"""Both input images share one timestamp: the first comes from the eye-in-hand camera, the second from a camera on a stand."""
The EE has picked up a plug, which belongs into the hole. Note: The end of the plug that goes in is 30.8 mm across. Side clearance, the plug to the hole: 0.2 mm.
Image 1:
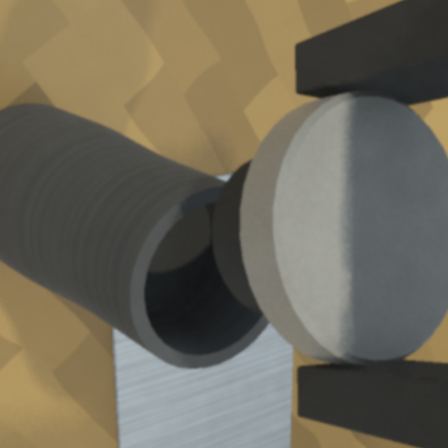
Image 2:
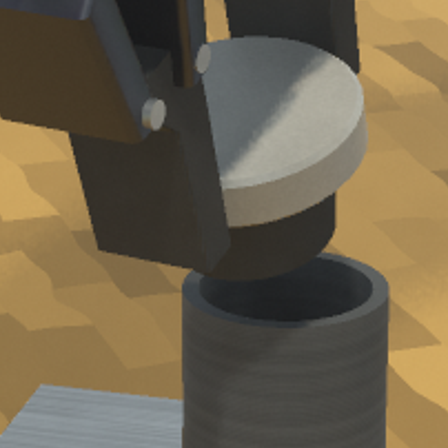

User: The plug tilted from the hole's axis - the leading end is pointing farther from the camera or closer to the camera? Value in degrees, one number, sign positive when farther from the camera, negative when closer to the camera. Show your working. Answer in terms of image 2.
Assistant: If it were straight, the plug would be seen about 69° from end-on
It's seen about 53° from end-on
Its back end leans 69 - 53 = 16° closer to the camera, so its leading end points farther from the camera
=> 16
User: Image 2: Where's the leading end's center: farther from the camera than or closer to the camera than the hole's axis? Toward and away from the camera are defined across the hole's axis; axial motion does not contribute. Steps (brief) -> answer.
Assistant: Image 2: leading end at (253, 228), hole at (285, 286)
Image 1: leading end at (278, 236), hole at (215, 279)
Let g be the gap along the axis, d the offset away from image 2's camera, and s the offset to the right in image 2
s ≈ -5.7 mm
In image 2 it looks 10.0 mm out along the axis: 0.92 g + 0.38 d = 10.0
In image 1 it looks -12.0 mm across the axis (down is positive): 0.66 d + 0.75 s = -12.0
Solving: g = 15.7 mm, d = -11.7 mm
=> closer
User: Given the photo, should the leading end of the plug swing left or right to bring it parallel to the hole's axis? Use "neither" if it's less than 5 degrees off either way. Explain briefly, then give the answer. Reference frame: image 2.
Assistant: Leading end at (253, 228)
20 mm back along its center line: (238, 133)
If it were straight, that would be at (253, 117)
The difference has a component of 15.4 px left
At about 5.96 px/mm, that's 15.4 / 5.96 = 2.6 mm
Its back end leans asin(2.6 / 20) = 7° that way, so its leading end points right
=> left
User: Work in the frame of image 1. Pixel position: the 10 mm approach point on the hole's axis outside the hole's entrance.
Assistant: (246, 295)
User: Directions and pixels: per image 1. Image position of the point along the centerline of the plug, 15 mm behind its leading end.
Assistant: (336, 231)
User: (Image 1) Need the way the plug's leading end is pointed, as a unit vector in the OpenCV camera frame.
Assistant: [-0.70, 0.01, 0.72]
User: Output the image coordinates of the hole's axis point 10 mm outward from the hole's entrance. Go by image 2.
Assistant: (286, 234)
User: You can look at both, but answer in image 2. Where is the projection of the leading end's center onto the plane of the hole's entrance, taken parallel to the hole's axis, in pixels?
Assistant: (252, 312)
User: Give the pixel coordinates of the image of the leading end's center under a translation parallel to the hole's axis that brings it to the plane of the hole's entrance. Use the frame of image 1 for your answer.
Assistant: (227, 214)
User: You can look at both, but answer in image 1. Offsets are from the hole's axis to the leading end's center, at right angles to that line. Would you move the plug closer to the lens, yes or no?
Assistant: No
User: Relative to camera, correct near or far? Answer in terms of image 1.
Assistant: Far
